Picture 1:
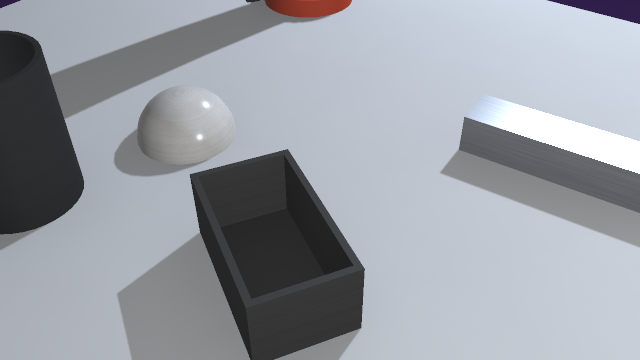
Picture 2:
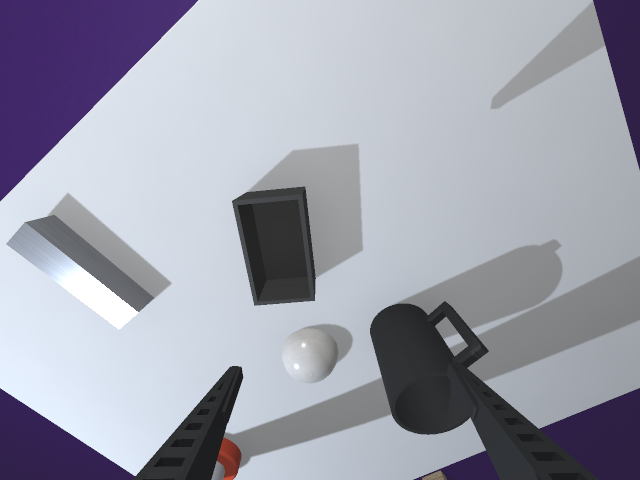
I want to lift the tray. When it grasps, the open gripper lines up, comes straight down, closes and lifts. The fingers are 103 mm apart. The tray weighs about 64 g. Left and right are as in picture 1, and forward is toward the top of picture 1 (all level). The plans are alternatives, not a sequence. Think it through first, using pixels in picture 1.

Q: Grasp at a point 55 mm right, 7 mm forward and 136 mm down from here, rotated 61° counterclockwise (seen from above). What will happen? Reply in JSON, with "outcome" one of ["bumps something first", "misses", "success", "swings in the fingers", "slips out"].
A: Open fingertips: (250, 315) and (294, 182)
Their height above the table: 23 mm
Way in: a finger hits the tray at (245, 285).
Answer: {"outcome": "bumps something first"}

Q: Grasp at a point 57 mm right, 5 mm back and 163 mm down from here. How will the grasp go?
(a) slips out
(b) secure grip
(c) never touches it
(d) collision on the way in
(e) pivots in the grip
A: Open fingertips: (189, 315) and (364, 268)
Their height above the table: -5 mm
Way in: a finger hits the table at (188, 314).
Answer: d

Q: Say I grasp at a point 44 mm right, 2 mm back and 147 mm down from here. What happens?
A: Open fingertips: (161, 291) and (343, 245)
Their height above the table: 11 mm
Way in: clear.
The fingers overlap it by 35 mm from their tips.
Width at the pads: 59 mm
Once gripped, the pads press on it head-on.
Weight: about 64 g
Center of mass: (272, 253), 1 mm horizontally from the middle of where it's gripped
The pads can hold that.
Answer: It's held firmly, and lifts cleanly.

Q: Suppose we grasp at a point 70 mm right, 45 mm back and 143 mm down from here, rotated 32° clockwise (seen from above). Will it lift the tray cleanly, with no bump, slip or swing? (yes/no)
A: Open fingertips: (201, 308) and (403, 347)
Their height above the table: 15 mm
Way in: clear.
The fingers overlap it by 31 mm from their tips.
They meet a corner or a slope.
That's too steep for friction to hold.
Answer: no
